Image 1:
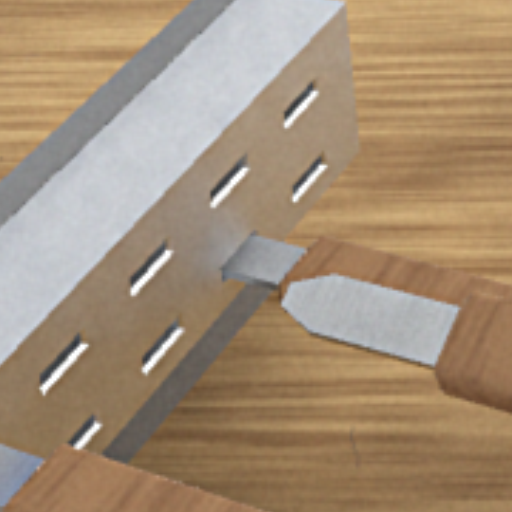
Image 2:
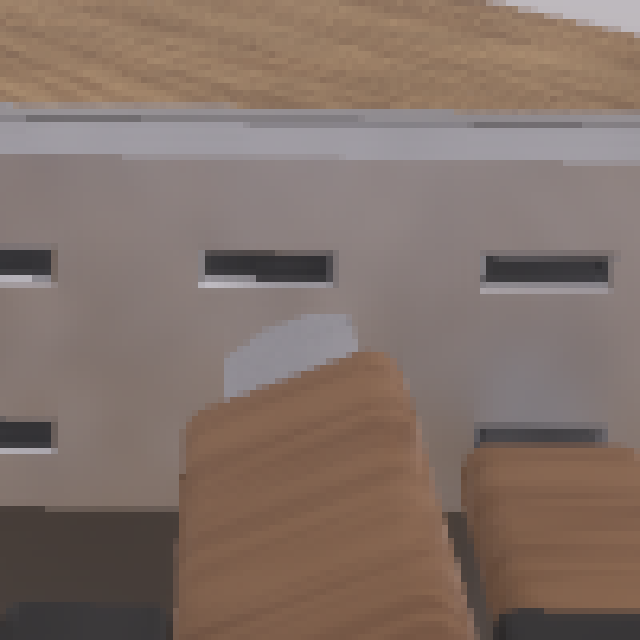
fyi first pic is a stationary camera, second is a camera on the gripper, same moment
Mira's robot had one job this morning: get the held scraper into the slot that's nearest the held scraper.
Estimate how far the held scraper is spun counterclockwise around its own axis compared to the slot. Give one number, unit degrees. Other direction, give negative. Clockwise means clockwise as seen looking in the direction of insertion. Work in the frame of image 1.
21

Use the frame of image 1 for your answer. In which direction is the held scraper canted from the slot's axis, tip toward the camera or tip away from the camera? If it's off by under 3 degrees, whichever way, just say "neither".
neither

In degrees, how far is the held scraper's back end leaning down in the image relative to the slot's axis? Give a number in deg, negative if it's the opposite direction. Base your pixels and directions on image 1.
0

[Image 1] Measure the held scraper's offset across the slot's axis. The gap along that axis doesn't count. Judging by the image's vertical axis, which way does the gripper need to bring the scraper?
Down

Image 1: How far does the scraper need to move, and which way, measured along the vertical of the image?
1.6 mm toward the bottom
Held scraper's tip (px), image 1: (286, 295)
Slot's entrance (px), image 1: (151, 265)
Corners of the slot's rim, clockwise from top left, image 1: (168, 239), (170, 251), (133, 291), (131, 279)
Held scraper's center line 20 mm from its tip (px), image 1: (379, 320)
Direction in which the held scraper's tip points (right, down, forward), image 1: [-0.87, -0.15, 0.47]
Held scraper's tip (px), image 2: (287, 327)
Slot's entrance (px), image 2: (267, 268)
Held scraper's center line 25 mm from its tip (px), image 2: (294, 390)
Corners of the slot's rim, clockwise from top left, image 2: (206, 254), (329, 256), (329, 282), (205, 280)
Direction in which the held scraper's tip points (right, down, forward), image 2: [-0.01, -0.28, 0.96]
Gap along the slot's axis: 30.0 mm
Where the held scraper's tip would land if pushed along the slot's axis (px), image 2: (284, 265)
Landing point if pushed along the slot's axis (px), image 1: (156, 258)
